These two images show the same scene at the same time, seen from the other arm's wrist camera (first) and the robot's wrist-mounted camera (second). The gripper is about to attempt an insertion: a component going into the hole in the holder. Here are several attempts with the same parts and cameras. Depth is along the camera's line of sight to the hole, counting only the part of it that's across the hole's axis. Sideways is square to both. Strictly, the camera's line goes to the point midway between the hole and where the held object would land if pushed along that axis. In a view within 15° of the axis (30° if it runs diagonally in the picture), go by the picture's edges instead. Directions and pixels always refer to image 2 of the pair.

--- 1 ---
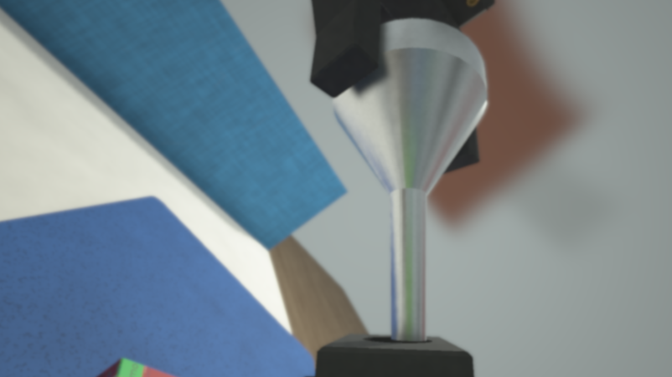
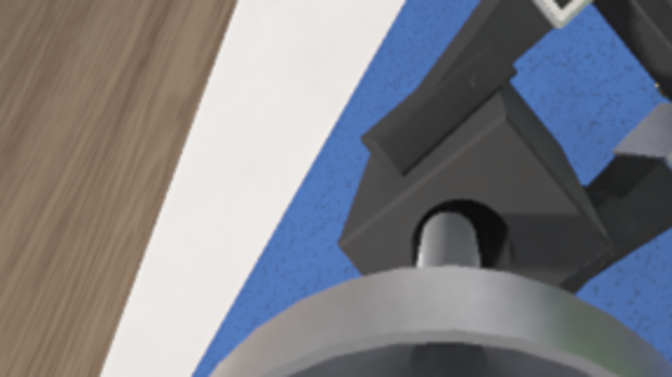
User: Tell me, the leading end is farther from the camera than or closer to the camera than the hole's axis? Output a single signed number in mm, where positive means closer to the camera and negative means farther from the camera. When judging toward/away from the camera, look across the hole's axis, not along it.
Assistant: +1.9
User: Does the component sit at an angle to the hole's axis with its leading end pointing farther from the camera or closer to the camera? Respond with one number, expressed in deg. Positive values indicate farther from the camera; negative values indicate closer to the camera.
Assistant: 0
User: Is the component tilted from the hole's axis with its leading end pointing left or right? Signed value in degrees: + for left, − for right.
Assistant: 0
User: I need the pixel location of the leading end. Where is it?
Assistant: (449, 238)

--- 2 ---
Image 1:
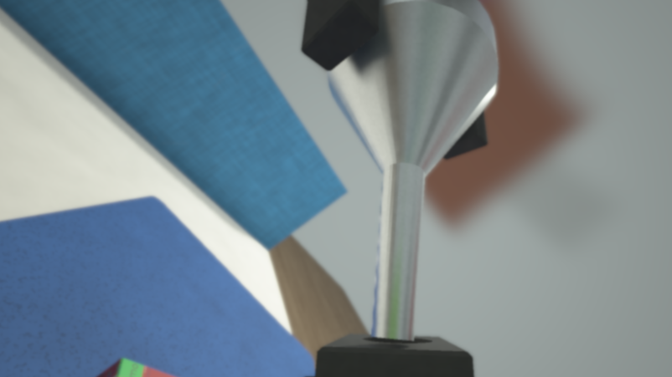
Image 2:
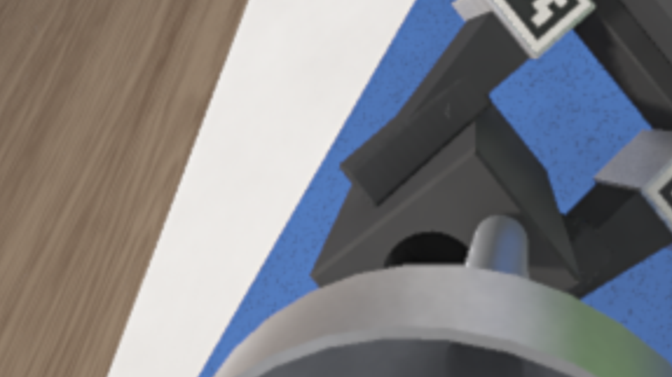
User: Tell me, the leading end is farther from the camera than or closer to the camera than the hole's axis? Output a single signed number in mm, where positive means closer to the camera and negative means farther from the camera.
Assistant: +7.9
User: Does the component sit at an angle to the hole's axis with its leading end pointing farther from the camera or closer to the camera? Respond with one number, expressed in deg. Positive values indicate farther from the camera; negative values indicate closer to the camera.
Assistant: 0
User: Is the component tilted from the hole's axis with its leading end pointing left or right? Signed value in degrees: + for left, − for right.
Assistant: -5
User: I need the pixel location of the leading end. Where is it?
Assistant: (501, 241)

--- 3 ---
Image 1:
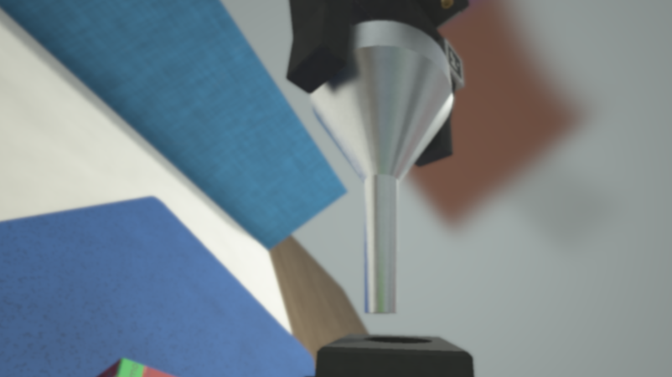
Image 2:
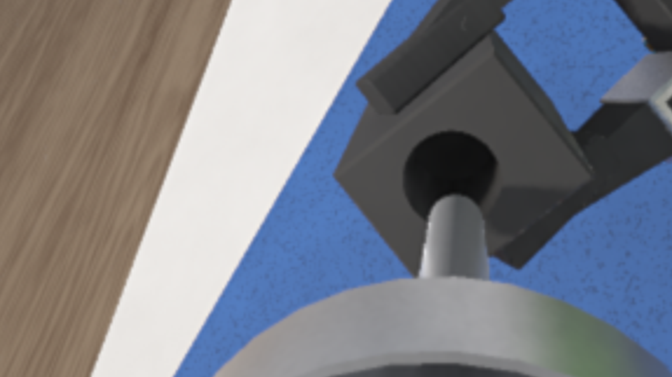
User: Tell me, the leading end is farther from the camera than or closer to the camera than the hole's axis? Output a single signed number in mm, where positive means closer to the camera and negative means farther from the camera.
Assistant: -5.0
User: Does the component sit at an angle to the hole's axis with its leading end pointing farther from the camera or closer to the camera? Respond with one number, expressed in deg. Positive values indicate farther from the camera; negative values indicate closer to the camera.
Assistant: -3
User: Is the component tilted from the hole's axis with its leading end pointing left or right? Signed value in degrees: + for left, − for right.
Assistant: -1
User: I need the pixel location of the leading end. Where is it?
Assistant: (456, 221)

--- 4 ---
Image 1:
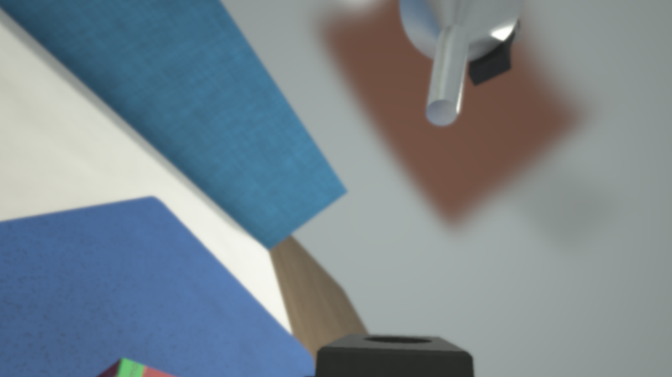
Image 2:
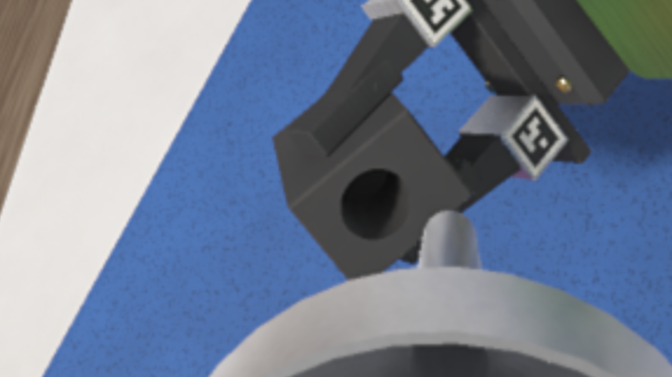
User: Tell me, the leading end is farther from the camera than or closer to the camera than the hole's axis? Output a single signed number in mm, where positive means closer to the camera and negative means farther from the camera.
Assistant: +13.0
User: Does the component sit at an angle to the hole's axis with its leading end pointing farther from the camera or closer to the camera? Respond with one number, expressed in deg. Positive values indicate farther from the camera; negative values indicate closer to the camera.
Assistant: +9
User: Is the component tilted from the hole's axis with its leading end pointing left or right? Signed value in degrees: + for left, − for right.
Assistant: -14
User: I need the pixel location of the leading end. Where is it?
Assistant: (450, 237)

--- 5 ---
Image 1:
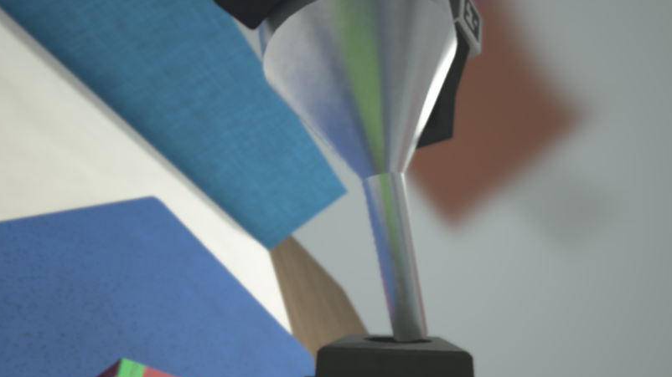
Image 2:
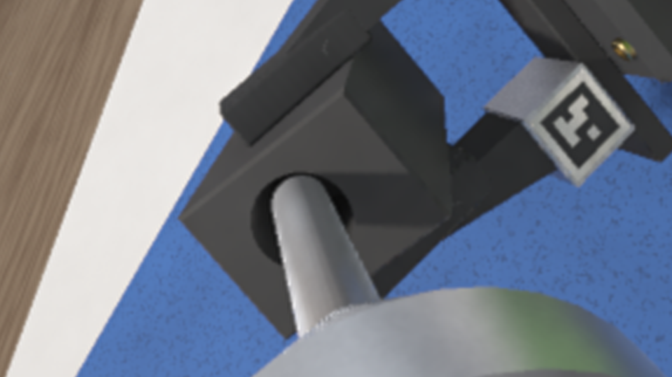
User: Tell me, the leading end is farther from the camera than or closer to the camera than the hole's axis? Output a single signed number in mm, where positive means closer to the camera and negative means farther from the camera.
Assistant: +4.0
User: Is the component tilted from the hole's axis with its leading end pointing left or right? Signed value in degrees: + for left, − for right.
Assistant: +17
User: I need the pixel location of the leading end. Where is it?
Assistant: (299, 201)

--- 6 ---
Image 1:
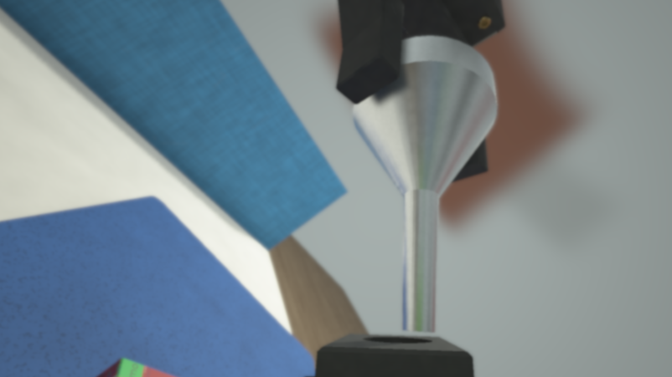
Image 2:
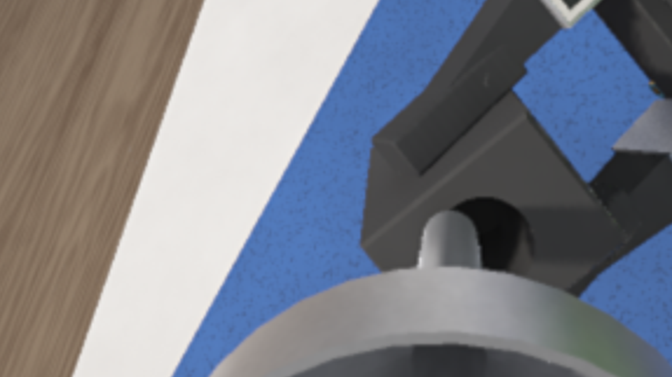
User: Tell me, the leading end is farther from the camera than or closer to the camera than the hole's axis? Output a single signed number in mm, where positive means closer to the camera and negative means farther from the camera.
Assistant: +3.7
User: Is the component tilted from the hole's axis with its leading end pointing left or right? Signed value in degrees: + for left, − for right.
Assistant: -4
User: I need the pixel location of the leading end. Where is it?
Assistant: (450, 237)
